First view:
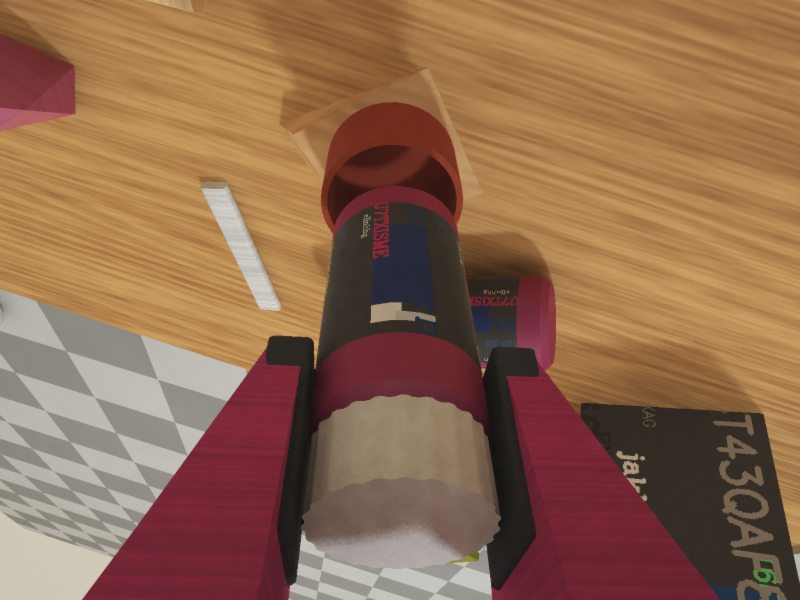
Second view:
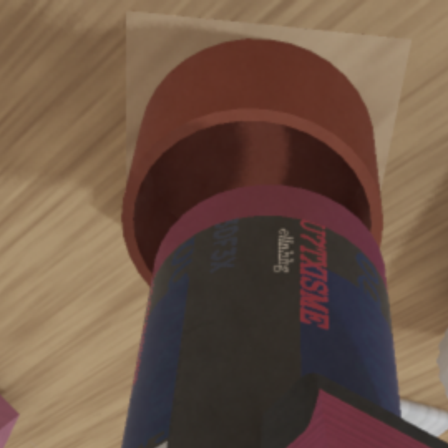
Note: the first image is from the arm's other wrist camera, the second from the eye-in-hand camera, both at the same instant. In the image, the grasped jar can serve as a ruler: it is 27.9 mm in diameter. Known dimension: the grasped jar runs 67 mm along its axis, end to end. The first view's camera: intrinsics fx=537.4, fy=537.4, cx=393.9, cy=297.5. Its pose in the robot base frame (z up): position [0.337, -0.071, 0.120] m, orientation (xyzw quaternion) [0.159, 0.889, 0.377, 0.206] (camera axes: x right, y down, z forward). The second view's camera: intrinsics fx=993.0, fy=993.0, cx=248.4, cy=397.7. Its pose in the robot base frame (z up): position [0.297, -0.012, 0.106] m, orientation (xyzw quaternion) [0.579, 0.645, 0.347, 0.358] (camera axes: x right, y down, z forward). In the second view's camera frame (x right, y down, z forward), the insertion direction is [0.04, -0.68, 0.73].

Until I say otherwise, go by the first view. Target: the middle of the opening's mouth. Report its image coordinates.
[392, 205]
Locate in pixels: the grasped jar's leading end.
[395, 235]
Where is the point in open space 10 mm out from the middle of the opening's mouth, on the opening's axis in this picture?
[392, 229]
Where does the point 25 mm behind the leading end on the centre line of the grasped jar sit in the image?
[396, 312]
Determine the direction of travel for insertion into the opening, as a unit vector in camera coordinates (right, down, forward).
[-0.01, -0.67, 0.74]
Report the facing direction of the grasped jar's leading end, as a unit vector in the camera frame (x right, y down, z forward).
[-0.01, -0.67, 0.74]
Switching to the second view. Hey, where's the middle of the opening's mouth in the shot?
[251, 229]
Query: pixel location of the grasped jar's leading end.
[269, 276]
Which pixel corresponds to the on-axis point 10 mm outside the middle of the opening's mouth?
[249, 276]
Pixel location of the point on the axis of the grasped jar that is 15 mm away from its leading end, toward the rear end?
[266, 357]
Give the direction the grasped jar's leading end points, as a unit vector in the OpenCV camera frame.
[0.04, -0.68, 0.73]
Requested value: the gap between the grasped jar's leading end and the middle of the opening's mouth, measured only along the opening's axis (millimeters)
9.0
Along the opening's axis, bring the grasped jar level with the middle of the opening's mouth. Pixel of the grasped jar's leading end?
[271, 234]
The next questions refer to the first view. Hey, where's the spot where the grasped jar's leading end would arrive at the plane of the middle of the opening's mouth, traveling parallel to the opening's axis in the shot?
[395, 213]
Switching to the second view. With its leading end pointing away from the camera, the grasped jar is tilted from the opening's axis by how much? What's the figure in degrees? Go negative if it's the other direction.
0.0
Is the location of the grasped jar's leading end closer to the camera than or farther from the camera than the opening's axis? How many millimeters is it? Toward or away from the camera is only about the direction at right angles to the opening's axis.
0.6 mm farther
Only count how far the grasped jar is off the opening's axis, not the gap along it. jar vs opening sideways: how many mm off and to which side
2.5 mm, right
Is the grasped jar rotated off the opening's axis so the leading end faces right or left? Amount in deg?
0.0 degrees
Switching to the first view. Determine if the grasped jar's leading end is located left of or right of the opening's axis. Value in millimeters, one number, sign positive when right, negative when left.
+0.7
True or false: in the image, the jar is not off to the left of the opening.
True
